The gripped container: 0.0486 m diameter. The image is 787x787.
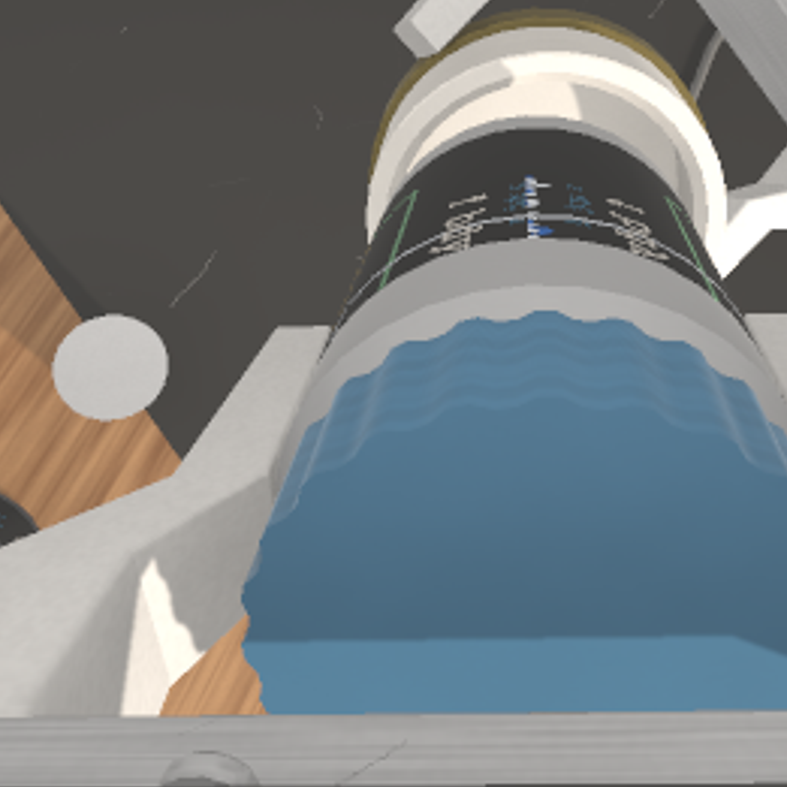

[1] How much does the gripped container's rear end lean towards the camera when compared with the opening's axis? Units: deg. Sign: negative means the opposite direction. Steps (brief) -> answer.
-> If it were straight, the gripped container would be seen about 30° from end-on
It's seen about 24° from end-on
Its rear end leans 30 - 24 = 6° nearer to the camera, so its leading end points further from the camera
Answer: 6
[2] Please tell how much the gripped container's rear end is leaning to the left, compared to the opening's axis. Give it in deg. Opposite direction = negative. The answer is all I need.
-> 2
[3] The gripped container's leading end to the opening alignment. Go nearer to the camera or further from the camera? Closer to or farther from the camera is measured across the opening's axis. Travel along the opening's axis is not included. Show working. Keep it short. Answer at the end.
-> Leading end at (533, 267), opening at (546, 231)
Gap along the axis ≈ 14.1 mm
Pushed straight in, it lands at (529, 225)
Its miss has a component of 7.4 px nearer to the camera
Scale that way ≈ 5.24 px/mm
Offset = 7.4 / 5.24 = 1.4 mm
Answer: Further
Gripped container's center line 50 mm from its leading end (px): (540, 476)
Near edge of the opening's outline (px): (529, 86)
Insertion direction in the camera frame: [-0.02, -0.49, 0.87]
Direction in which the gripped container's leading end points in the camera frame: [0.02, -0.41, 0.91]
